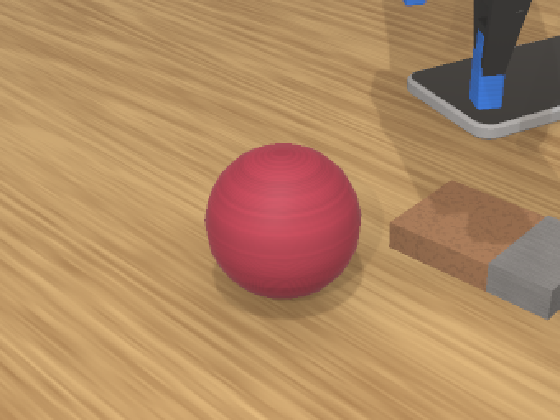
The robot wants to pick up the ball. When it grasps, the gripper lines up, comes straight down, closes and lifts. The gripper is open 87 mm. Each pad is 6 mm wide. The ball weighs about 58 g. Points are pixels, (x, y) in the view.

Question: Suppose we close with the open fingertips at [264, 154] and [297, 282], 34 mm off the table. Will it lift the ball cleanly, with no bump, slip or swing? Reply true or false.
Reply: true
